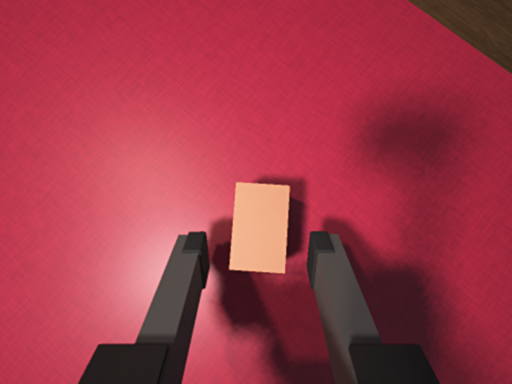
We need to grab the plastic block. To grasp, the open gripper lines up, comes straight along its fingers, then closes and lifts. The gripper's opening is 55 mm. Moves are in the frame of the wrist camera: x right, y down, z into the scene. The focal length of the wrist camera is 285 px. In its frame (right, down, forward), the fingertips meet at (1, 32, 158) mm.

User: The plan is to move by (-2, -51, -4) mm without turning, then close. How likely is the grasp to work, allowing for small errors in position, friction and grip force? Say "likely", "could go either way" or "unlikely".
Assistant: could go either way
